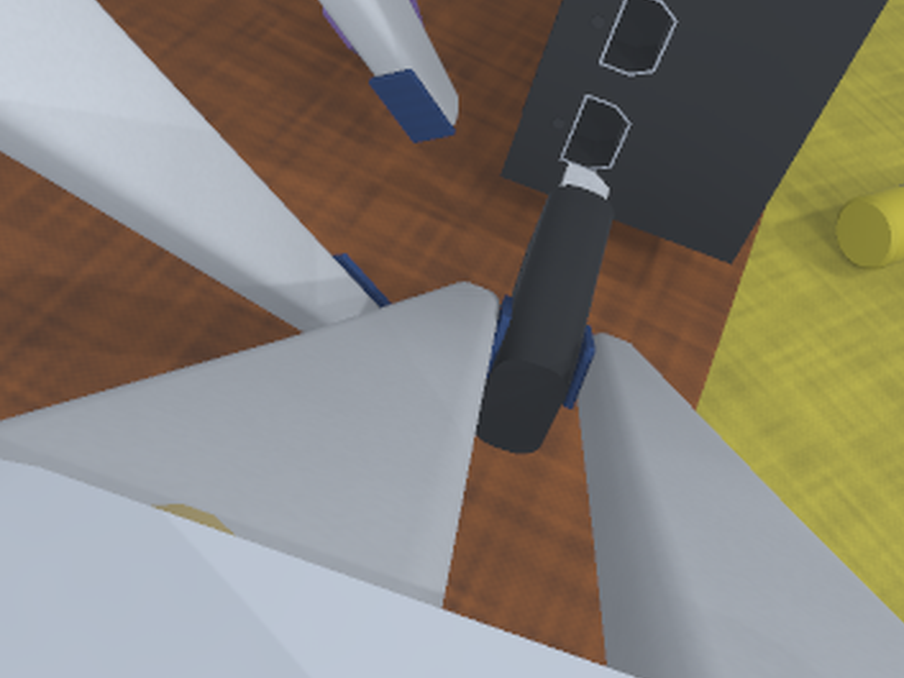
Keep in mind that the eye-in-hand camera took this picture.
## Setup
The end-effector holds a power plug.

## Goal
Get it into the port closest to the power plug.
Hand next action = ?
It's lined up and straight, so guide it straight in.
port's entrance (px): (596, 136)
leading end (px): (578, 200)
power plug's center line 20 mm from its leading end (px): (554, 283)
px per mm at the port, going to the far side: 5.1
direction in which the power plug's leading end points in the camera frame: [0.20, -0.68, 0.71]
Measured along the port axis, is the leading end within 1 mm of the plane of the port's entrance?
no
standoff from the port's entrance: 17.9 mm
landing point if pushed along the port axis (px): (596, 136)
